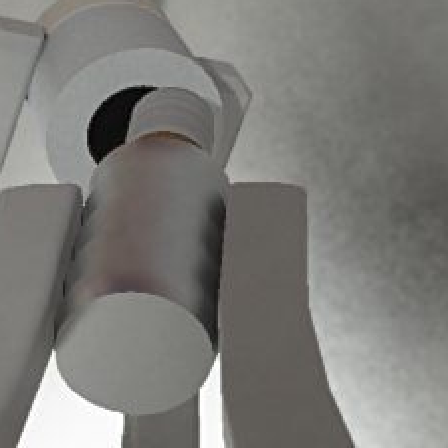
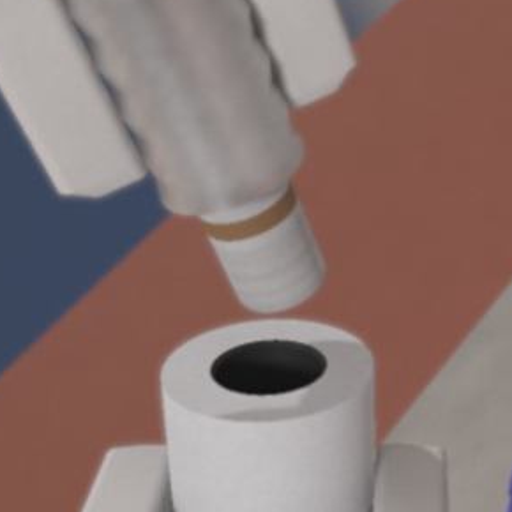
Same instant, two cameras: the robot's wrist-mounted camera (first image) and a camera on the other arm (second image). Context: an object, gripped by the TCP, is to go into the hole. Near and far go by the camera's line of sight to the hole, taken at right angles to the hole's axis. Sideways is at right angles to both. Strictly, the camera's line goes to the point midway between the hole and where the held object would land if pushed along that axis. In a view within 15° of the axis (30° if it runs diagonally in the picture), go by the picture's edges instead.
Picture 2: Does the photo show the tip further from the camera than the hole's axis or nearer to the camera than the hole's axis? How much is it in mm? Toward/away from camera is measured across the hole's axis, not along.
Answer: 4.7 mm further

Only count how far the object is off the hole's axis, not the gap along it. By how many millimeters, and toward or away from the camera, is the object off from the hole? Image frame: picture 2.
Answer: 4.7 mm away from the camera.

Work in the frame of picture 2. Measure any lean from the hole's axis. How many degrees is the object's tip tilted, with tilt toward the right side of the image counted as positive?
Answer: 18°

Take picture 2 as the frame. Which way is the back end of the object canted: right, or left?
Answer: It's canted left.

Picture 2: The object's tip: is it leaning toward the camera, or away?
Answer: away

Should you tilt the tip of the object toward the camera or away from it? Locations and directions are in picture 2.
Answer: toward

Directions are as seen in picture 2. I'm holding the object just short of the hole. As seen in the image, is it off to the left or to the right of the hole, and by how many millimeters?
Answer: To the right, 1.9 mm
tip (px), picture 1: x=173, y=121
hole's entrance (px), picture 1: x=136, y=132
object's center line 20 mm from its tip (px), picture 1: x=155, y=230
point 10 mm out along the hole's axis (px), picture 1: x=156, y=169
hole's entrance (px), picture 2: x=268, y=366
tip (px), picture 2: x=283, y=283
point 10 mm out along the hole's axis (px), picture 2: x=264, y=277
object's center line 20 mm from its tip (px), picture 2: x=211, y=122
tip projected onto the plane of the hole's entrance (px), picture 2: x=285, y=344
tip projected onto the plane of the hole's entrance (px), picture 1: x=158, y=96
